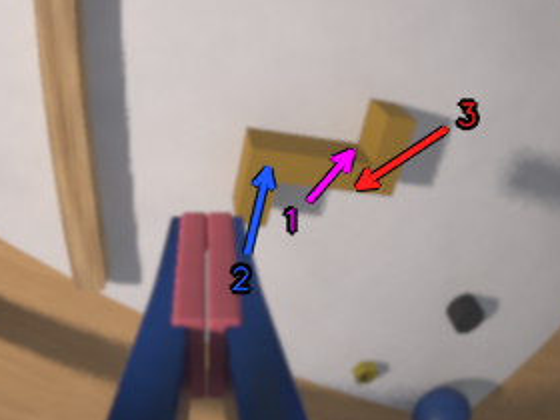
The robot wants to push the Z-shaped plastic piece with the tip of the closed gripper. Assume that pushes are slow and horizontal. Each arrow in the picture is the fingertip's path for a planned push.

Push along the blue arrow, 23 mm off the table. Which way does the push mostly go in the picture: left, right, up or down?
up

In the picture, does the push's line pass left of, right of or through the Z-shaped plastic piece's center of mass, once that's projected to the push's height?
Left of it

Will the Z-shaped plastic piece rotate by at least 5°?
Yes
